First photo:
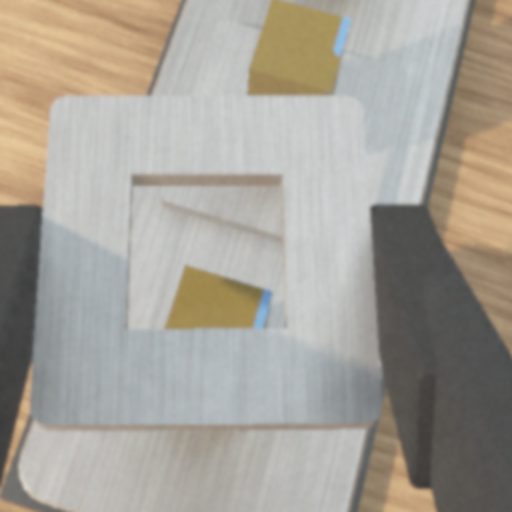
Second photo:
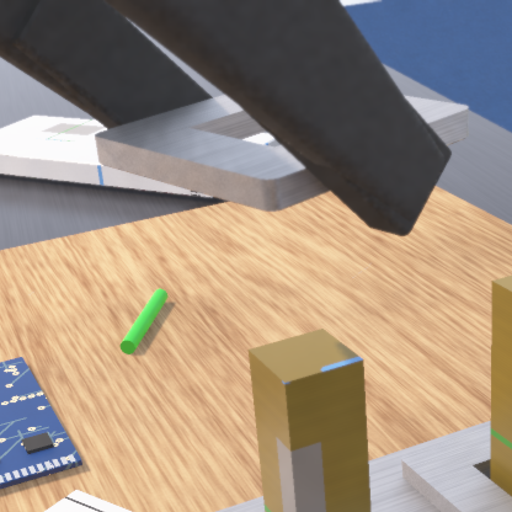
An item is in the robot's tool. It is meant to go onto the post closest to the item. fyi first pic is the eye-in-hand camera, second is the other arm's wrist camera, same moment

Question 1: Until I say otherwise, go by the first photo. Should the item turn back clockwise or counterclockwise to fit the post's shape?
clockwise

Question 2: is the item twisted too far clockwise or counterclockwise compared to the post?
counterclockwise

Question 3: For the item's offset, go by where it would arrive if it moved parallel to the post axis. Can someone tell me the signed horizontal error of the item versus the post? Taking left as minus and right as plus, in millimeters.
-1.4 mm

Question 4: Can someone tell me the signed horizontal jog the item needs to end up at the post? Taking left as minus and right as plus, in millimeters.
+1.4 mm
